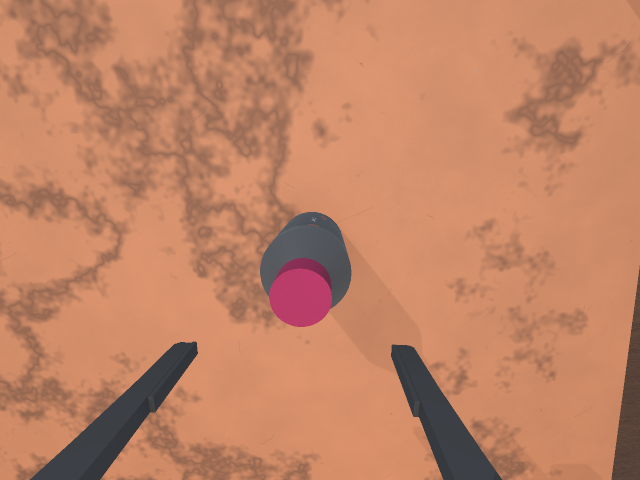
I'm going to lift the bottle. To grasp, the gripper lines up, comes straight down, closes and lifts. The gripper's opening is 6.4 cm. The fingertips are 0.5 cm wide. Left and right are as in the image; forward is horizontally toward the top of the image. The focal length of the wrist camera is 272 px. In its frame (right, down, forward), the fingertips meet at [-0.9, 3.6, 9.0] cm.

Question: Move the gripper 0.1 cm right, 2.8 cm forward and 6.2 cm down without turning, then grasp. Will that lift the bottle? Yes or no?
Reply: No
